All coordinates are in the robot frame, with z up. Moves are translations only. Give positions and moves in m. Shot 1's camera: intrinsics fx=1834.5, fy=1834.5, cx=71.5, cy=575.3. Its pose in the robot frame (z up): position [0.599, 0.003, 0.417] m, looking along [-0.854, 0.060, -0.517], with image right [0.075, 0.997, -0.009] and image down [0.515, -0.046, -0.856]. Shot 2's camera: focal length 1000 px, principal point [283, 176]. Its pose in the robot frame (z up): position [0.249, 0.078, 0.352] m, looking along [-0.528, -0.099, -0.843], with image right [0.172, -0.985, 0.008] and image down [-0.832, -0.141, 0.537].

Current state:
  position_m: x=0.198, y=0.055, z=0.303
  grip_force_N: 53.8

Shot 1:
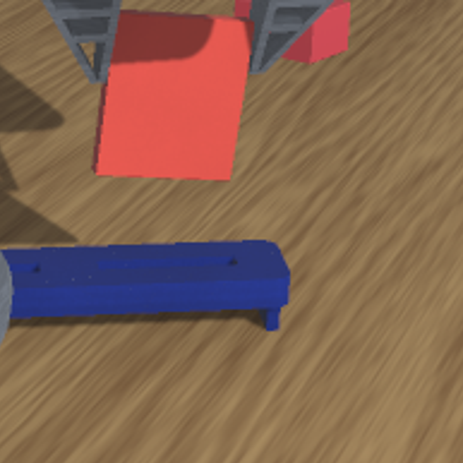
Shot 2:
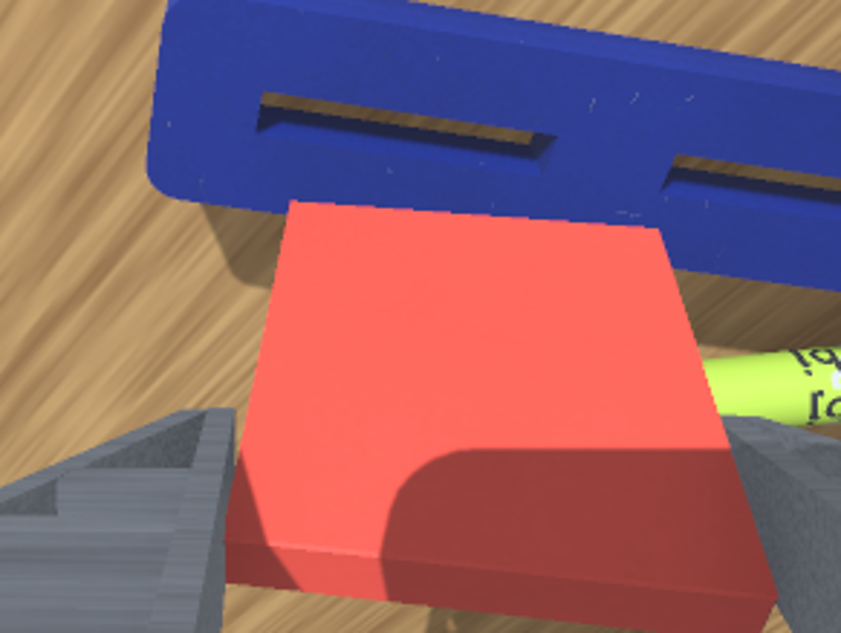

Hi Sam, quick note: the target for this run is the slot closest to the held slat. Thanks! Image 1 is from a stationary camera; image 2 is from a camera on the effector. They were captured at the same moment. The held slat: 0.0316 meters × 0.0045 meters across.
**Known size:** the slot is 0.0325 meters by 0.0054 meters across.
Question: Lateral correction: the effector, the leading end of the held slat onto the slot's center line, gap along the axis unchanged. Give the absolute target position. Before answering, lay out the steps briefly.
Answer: Now at x=0.198, y=0.055, z=0.303
Move by x=-0.003, y=0.002, z=0.000
x: 0.198 - 0.003 = 0.195
y: 0.055 + 0.002 = 0.057
z: 0.303 + 0.000 = 0.303
Answer: x=0.195, y=0.057, z=0.303

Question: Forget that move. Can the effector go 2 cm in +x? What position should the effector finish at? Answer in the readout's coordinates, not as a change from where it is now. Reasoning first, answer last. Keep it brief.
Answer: Now at x=0.198, y=0.055, z=0.303
Move by x=0.020, y=0.000, z=0.000
x: 0.198 + 0.020 = 0.218
y: 0.055 + 0.000 = 0.055
z: 0.303 + 0.000 = 0.303
Answer: x=0.218, y=0.055, z=0.303
